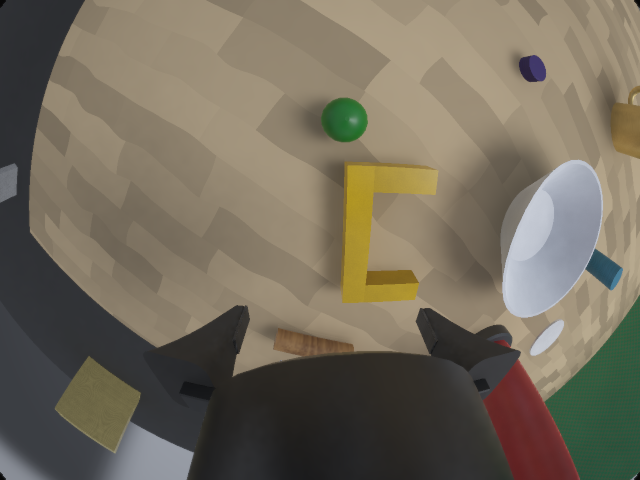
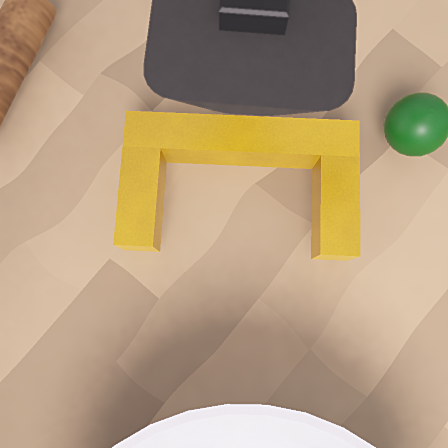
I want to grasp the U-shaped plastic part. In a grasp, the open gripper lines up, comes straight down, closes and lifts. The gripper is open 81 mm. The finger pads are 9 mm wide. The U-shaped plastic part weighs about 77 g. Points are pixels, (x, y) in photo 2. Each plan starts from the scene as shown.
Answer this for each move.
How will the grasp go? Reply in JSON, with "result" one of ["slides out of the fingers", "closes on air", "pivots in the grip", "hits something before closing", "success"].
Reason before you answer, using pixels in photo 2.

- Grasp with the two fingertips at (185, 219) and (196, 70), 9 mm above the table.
Way in: clear.
The fingers overlap it by 13 mm from their tips.
Width at the pads: 18 mm
Once gripped, the pads press on it head-on.
Weight: about 77 g
Center of mass: (239, 170), 29 mm horizontally from the middle of where it's gripped
The pads can hold that.
Answer: {"result": "success"}

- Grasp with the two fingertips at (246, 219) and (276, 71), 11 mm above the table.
Way in: clear.
The fingers overlap it by 11 mm from their tips.
Width at the pads: 19 mm
Once gripped, the pads press on it about 10° from head-on.
Weight: about 77 g
Center of mass: (239, 170), 19 mm horizontally from the middle of where it's gripped
The pads can hold that.
Answer: {"result": "success"}

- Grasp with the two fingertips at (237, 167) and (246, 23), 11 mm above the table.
Way in: clear.
The fingers overlap it by 11 mm from their tips.
Width at the pads: 18 mm
Once gripped, the pads press on it head-on.
Weight: about 77 g
Center of mass: (239, 170), 15 mm horizontally from the middle of where it's gripped
The pads can hold that.
Answer: {"result": "success"}

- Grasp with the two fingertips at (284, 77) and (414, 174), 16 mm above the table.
Way in: clear.
The fingers overlap it by 6 mm from their tips.
They meet a corner or a slope.
That's too steep for friction to hold.
Answer: {"result": "slides out of the fingers"}

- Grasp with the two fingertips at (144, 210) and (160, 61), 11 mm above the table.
Way in: a finger hits the U-shaped plastic part at (149, 206).
Answer: {"result": "hits something before closing"}
